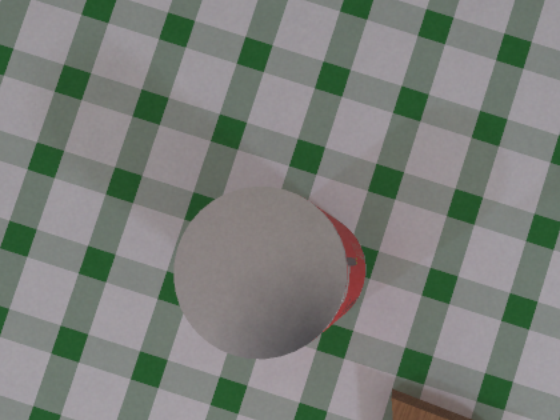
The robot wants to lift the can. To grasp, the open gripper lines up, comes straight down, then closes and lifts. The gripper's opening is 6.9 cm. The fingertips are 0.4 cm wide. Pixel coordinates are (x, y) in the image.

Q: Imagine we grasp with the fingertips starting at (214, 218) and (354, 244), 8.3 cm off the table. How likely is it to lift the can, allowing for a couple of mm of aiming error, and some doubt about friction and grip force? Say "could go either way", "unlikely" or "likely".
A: could go either way
